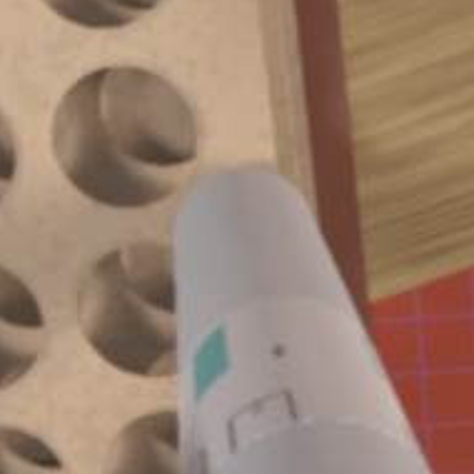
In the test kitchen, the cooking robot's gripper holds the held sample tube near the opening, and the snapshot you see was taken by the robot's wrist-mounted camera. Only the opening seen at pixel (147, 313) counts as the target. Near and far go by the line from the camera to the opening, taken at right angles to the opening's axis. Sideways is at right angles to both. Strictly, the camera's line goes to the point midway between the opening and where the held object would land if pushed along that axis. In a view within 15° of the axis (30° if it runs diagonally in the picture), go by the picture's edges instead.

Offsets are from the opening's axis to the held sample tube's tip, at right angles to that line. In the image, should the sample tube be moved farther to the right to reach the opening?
No
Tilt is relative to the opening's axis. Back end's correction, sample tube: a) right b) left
b
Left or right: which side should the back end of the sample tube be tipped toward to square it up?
Left
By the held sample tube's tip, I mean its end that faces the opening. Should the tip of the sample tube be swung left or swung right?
It should be swung right.
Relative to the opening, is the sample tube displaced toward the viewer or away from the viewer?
Toward the viewer
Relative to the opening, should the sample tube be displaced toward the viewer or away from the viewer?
Away from the viewer
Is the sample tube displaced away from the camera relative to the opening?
No
